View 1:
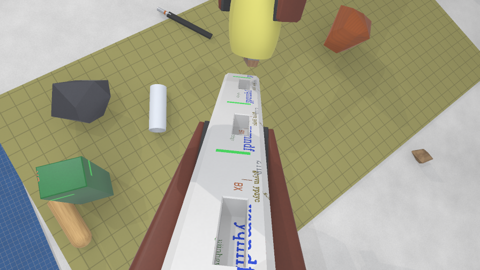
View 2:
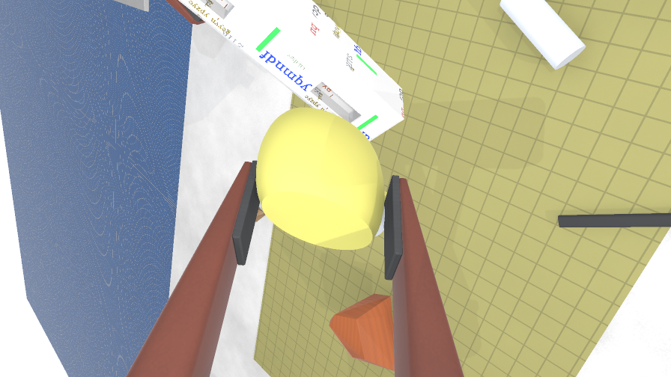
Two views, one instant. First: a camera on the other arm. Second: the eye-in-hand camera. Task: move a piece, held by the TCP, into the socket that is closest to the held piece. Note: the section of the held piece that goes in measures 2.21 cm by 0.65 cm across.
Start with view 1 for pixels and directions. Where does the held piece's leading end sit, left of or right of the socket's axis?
Right
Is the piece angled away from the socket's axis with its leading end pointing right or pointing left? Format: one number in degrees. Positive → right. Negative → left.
0.1
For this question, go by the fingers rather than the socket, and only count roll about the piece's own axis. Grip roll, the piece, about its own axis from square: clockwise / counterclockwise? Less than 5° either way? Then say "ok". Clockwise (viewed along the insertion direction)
Clockwise
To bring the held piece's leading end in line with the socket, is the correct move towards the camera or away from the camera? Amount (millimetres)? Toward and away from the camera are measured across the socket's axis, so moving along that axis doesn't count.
0.3 mm away
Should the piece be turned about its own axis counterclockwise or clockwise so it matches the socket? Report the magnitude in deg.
8.7° clockwise
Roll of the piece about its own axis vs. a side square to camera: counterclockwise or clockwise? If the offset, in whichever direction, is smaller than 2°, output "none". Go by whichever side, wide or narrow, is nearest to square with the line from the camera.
Counterclockwise
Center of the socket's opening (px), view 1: [244, 83]
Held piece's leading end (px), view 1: [249, 63]
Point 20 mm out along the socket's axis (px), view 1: [247, 51]
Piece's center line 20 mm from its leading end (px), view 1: [253, 29]
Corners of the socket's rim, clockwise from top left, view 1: [239, 78], [249, 79], [249, 89], [238, 88]
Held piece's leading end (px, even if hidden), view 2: [329, 128]
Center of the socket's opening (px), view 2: [336, 104]
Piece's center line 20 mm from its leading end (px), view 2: [325, 165]
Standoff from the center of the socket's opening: 13.2 mm
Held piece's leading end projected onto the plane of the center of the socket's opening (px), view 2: [332, 106]
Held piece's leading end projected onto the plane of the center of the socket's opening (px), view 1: [247, 84]
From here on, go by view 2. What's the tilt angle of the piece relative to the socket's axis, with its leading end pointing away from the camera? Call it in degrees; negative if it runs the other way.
0.1
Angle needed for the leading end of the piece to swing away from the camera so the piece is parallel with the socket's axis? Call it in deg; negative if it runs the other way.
-0.1
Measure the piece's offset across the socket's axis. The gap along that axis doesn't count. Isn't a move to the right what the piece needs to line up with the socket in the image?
Yes
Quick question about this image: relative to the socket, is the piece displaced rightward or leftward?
It's displaced leftward.
